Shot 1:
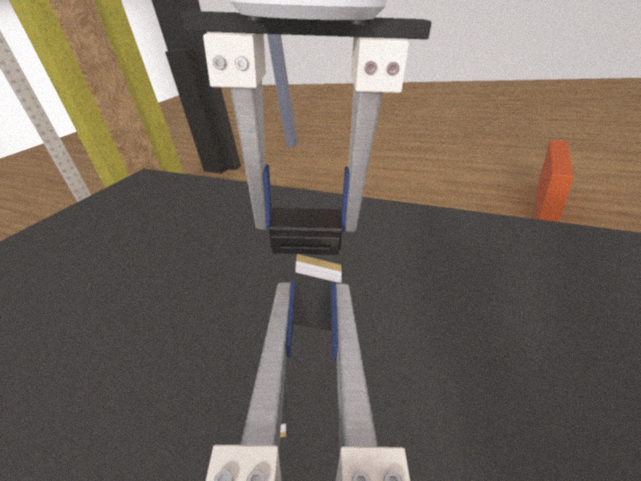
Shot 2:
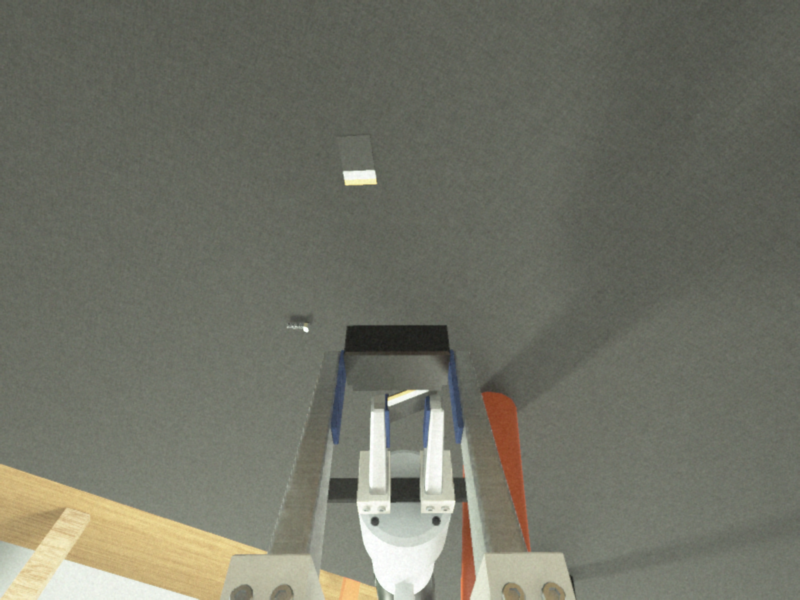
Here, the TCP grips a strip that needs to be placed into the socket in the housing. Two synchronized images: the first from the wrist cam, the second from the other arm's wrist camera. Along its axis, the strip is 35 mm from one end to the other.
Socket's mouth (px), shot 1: (305, 246)
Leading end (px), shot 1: (319, 259)
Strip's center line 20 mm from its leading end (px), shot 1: (318, 297)
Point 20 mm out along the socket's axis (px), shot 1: (303, 275)
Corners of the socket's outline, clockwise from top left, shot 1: (280, 244), (329, 245), (329, 248), (280, 247)
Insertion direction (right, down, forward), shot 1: [0.00, -0.63, 0.78]
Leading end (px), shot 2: (414, 387)
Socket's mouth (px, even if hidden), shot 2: (397, 379)
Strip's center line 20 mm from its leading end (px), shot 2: (412, 403)
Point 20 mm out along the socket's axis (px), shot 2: (397, 407)
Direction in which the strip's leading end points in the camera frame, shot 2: [0.01, -0.54, -0.84]
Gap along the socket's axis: 7.7 mm
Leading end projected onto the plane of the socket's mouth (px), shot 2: (415, 375)
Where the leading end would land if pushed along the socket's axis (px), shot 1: (319, 249)
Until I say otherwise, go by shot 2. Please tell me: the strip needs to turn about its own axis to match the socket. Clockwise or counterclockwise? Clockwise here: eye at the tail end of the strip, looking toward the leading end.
Counterclockwise
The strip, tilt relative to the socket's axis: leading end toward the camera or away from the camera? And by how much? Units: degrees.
Toward, 14.1 degrees
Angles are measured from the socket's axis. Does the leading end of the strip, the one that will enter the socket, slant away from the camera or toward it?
toward
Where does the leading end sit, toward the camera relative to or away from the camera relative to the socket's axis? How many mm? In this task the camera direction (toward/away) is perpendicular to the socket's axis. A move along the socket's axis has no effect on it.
Away, 2.0 mm
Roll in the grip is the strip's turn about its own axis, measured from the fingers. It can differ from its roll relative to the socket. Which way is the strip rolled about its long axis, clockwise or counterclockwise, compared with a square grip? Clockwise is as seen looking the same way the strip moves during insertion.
Clockwise
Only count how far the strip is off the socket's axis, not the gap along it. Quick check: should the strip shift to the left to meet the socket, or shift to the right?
It should shift to the left.
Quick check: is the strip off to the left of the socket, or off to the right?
It's off to the right.
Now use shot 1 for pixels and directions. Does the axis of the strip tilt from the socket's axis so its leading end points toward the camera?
Yes
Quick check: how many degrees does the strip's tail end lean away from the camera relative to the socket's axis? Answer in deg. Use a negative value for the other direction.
14.1
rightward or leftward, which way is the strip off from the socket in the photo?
rightward
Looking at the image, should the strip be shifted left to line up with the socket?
Yes
